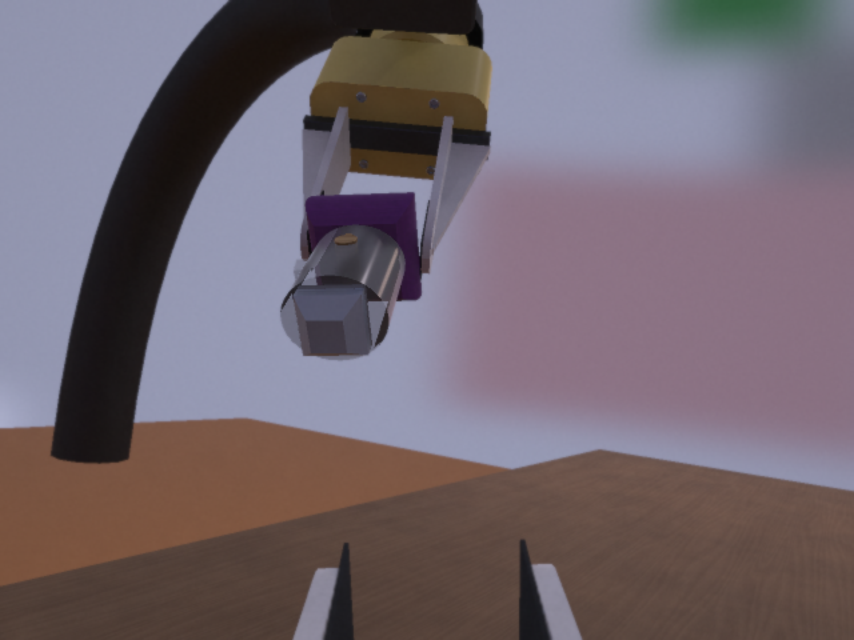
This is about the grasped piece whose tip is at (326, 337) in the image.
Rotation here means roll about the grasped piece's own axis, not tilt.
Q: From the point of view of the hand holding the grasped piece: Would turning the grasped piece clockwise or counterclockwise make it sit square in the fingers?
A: Counterclockwise
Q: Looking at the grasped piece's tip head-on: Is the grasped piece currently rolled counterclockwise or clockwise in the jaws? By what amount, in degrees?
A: Counterclockwise, 8 degrees
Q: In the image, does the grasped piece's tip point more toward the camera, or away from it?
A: Toward
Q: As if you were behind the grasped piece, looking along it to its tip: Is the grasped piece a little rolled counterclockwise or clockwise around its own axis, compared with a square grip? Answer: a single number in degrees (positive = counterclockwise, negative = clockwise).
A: -8
